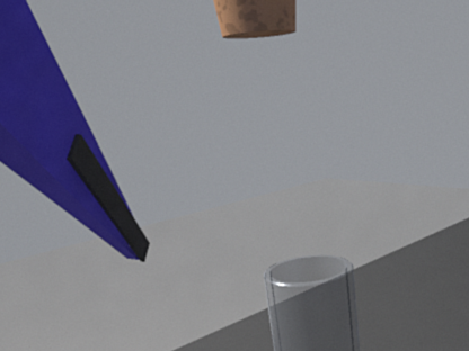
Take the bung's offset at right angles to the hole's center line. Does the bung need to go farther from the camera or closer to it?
Farther from the camera, by 9 mm.

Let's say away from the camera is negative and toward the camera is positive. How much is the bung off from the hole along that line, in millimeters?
+9 mm

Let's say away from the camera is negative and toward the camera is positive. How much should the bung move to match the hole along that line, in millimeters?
-9 mm

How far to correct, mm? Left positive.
-6 mm
